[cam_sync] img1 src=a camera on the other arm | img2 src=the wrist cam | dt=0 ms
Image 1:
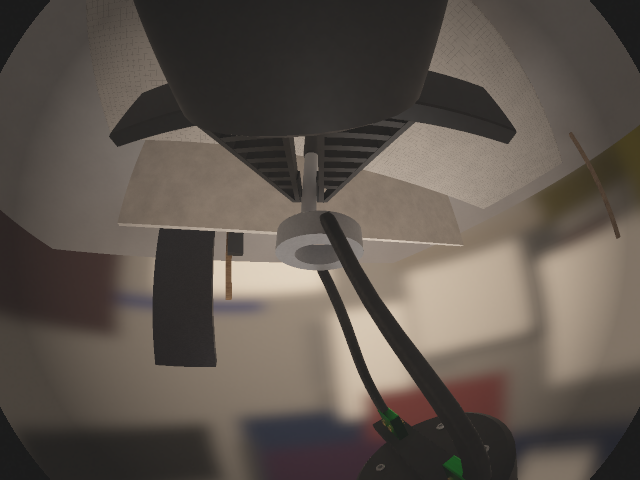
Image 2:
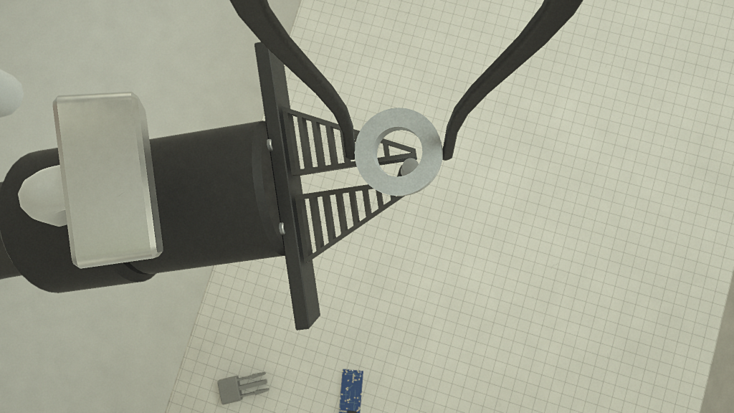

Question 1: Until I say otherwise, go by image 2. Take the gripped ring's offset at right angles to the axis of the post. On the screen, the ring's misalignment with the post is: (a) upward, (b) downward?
(a) upward

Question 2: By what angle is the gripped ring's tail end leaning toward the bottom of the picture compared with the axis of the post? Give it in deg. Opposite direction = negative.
-1

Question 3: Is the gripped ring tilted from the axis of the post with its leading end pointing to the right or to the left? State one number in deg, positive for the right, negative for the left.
+9

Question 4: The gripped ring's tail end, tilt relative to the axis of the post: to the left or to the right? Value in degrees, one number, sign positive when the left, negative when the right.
+9

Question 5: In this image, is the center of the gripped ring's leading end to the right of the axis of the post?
no

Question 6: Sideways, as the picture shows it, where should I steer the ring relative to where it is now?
Further right
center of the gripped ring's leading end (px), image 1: (319, 234)
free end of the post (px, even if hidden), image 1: (308, 221)
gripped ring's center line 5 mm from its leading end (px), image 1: (319, 246)
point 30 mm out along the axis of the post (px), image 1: (305, 297)
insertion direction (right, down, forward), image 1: [0.02, -0.95, 0.33]
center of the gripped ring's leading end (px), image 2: (400, 154)
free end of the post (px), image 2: (410, 166)
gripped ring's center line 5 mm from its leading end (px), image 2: (398, 152)
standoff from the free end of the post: 0.66 cm
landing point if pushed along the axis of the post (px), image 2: (400, 155)
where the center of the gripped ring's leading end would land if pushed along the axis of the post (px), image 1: (319, 218)

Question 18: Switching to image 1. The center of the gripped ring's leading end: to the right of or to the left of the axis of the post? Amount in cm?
0.45 cm right

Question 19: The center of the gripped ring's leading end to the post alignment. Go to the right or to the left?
left
